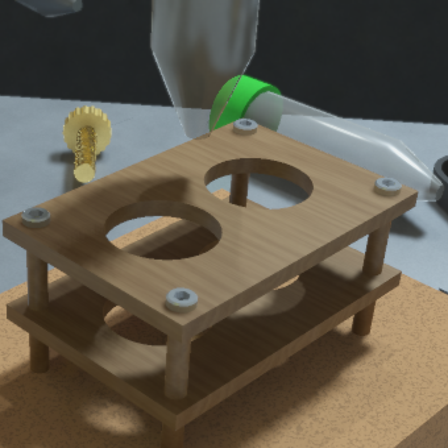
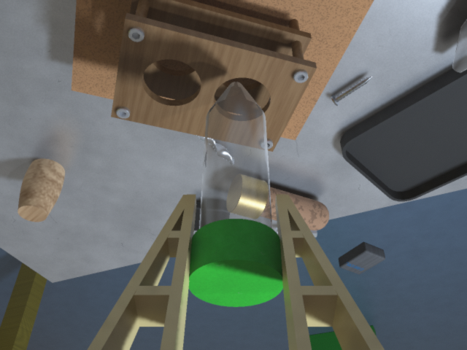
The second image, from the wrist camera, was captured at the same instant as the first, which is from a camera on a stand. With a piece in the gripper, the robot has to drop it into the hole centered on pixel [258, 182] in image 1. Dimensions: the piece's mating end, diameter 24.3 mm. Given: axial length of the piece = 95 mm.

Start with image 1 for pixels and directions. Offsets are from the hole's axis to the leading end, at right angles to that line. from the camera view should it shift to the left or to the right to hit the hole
to the right
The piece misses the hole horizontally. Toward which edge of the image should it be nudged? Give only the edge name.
right
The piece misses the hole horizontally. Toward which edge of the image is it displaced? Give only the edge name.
left
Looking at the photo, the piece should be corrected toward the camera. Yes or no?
Yes
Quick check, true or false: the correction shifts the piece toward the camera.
True
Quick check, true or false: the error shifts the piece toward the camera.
False
